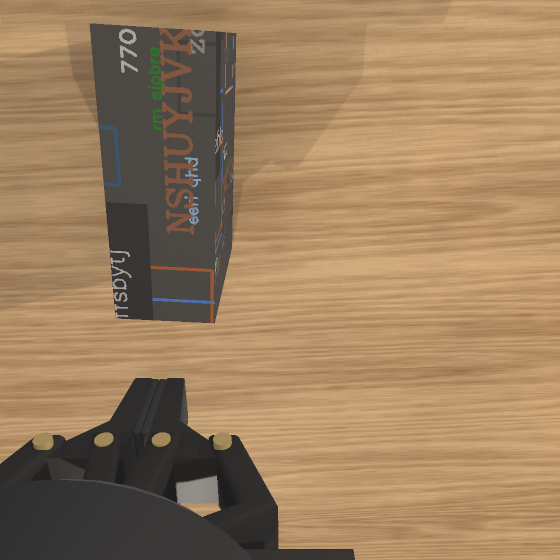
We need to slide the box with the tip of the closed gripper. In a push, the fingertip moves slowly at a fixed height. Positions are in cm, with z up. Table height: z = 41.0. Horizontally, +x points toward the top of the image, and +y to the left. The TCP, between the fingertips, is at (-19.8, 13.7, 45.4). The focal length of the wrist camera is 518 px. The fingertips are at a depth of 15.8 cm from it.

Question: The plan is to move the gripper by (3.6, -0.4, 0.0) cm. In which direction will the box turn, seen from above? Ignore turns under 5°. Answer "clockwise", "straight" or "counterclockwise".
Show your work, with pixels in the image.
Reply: The push goes from (161, 398) to (165, 292).
In the image, it goes mostly up.
The center of mass is at (180, 165). Projected to the push's height, it's at (168, 180).
The push's line passes through the center of mass.
Pushing up, through the center of mass, slides it with almost no turn.
Answer: straight

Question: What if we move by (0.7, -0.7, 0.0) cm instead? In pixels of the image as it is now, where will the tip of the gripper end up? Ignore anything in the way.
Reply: (182, 378)

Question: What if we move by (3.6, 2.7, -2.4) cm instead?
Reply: (83, 259)
